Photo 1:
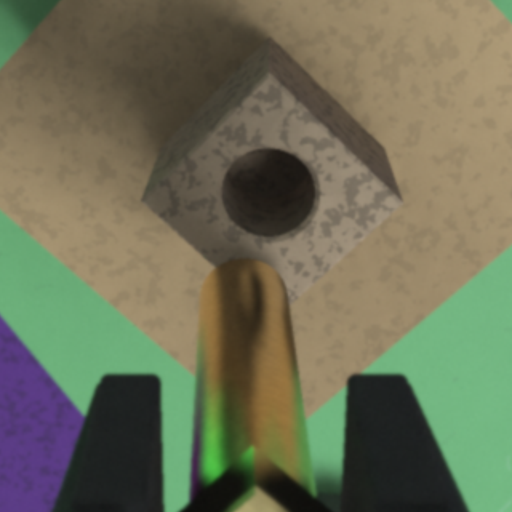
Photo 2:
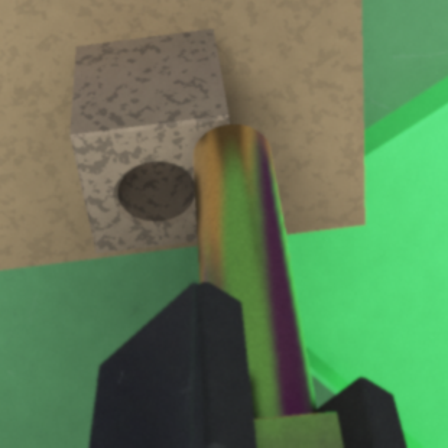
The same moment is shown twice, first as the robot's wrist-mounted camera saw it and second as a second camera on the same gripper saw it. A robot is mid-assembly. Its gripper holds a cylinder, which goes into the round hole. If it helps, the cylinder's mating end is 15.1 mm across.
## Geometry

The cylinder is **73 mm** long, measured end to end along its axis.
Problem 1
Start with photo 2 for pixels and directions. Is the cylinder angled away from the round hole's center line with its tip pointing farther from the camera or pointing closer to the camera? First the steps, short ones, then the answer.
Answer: Tip at [232, 156]
50 mm back along its center line: [256, 371]
If it were straight, that would be at [270, 377]
The difference has a component of 7.5 px closer to the camera
At about 4.59 px/mm, that's 7.5 / 4.59 = 1.6 mm
Its tail end leans asin(1.6 / 50) = 2° that way, so its tip points farther from the camera
Final answer: Farther
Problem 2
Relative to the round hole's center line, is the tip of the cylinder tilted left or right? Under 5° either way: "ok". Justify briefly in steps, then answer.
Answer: Tip at [232, 156]
50 mm back along its center line: [256, 371]
If it were straight, that would be at [270, 377]
The difference has a component of 13.0 px left
At about 6.97 px/mm, that's 13.0 / 6.97 = 1.9 mm
Its tail end leans asin(1.9 / 50) = 2° that way, so its tip points right
Final answer: ok
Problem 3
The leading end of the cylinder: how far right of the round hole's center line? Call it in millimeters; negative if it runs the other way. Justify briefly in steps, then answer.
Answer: Tip at [232, 156], round hole at [156, 195]
Gap along the axis ≈ 2.7 mm
Pushed straight in, it lands at [230, 147]
Its miss has a component of 78.5 px right
Scale that way ≈ 5.09 px/mm
Offset = 78.5 / 5.09 = 15.4 mm
Final answer: +15.4
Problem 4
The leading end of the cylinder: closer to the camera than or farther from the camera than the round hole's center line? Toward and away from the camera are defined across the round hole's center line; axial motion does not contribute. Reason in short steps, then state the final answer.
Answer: Photo 2: tip at [232, 156], round hole at [156, 195]
Photo 1: tip at [243, 299], round hole at [268, 194]
Let g be the gap along the axis, d the offset away from photo 2's camera, and s the offset to the right in photo 2
s ≈ 15.4 mm
In photo 2 it looks -6.4 mm out along the axis: 0.66 g + 0.75 d - 0.05 s = -6.4
In photo 1 it looks 17.9 mm out along the axis: 0.33 g - 0.66 d + 0.68 s = 17.9
Solving: g = 2.7 mm, d = -9.9 mm
Final answer: Closer
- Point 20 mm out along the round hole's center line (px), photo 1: [267, 238]
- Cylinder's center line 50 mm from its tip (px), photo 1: [251, 468]
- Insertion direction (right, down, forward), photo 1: [0.05, -0.37, 0.93]
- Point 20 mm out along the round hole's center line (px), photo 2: [161, 269]
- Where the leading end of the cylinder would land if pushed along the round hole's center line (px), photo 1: [244, 292]
